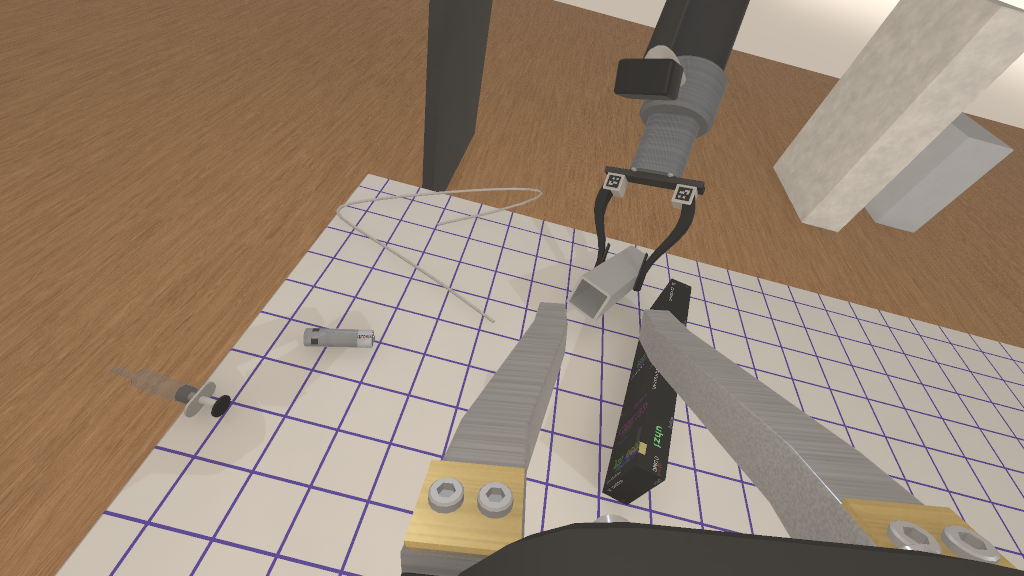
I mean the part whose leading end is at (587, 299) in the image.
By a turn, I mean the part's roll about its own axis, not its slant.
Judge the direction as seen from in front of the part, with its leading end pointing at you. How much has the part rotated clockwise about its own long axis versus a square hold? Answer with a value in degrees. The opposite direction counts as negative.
19
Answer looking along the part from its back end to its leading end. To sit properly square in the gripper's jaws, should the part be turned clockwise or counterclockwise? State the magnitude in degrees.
19° clockwise
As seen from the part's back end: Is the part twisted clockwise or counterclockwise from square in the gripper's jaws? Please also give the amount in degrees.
19° counterclockwise
